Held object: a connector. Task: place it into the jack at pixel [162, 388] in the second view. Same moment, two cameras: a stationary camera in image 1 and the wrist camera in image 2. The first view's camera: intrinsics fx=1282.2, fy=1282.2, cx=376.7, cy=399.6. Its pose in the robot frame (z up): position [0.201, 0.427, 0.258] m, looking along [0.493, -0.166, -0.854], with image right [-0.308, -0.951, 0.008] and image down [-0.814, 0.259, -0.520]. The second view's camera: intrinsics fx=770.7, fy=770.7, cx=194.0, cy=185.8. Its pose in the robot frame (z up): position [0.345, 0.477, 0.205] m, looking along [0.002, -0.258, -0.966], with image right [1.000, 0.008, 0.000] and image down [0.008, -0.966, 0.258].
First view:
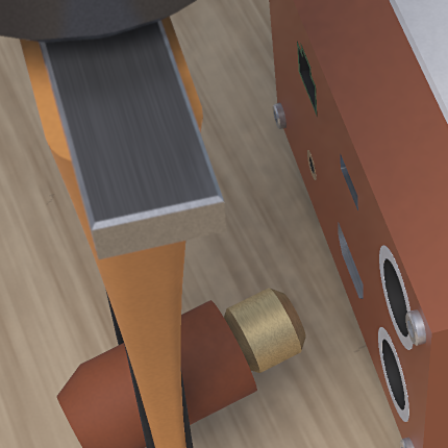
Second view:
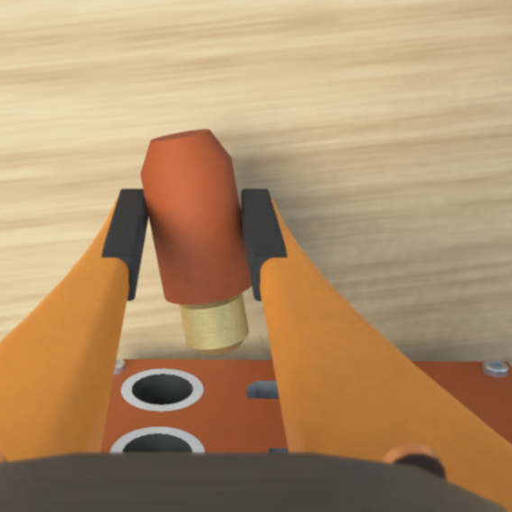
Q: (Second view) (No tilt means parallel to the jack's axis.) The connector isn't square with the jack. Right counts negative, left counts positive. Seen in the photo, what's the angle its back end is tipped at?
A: 11°

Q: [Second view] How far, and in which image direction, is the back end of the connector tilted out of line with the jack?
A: 11° to the left

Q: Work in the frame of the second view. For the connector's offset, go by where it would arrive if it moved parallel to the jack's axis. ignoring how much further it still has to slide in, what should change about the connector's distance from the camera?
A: make it farther

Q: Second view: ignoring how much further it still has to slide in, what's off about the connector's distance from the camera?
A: it's too close

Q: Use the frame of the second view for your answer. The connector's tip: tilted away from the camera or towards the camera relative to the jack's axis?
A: Towards

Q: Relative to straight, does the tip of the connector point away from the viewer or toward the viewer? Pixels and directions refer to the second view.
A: toward

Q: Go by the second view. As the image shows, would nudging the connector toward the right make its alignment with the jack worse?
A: Yes

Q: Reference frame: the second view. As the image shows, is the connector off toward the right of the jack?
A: Yes

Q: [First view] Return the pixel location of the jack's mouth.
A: [393, 374]

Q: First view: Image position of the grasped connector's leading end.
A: [294, 315]

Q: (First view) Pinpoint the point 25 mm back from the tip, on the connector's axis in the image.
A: [185, 369]

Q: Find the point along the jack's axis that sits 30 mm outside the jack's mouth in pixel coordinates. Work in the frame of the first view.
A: [255, 411]

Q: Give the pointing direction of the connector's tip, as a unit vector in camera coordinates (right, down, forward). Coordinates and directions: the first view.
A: [0.87, -0.45, 0.18]

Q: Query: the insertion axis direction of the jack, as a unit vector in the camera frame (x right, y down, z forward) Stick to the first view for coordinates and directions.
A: [0.95, -0.26, 0.17]

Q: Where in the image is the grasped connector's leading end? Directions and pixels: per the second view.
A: [219, 345]

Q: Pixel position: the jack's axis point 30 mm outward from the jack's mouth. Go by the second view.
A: [162, 277]

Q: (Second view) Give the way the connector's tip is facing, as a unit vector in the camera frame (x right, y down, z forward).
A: [0.18, 0.97, 0.16]

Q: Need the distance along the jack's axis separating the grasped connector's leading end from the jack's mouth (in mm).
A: 17.3

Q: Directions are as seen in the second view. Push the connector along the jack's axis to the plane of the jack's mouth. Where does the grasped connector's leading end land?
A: [218, 411]

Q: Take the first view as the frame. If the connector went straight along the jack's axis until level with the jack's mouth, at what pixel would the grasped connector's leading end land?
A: [373, 294]
